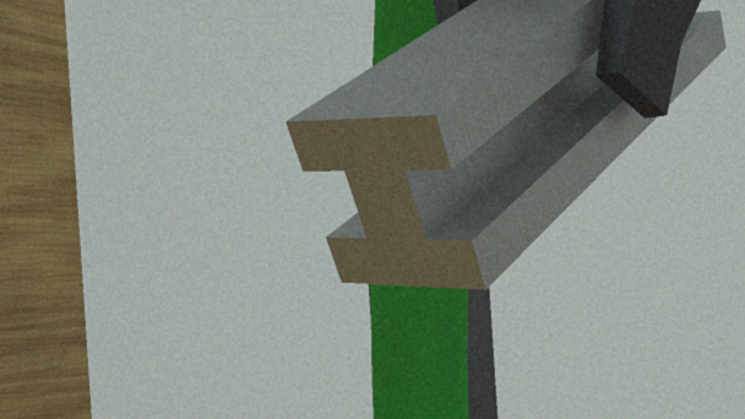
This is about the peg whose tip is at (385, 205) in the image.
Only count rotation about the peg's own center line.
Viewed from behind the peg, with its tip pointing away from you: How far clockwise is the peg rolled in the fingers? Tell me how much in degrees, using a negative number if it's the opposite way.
-6
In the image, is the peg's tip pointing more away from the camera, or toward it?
toward
